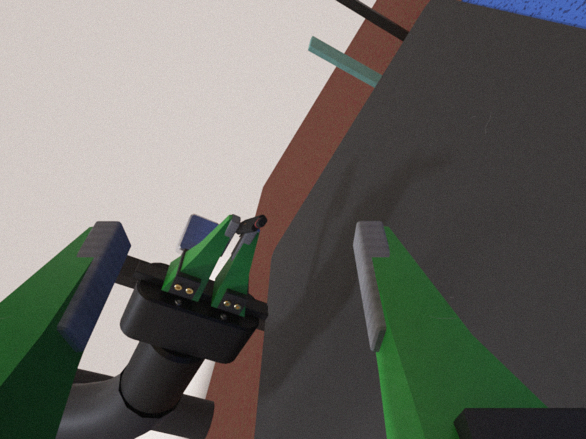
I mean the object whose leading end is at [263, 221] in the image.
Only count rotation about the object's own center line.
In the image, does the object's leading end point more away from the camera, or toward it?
toward
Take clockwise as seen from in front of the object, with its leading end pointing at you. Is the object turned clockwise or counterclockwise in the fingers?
clockwise
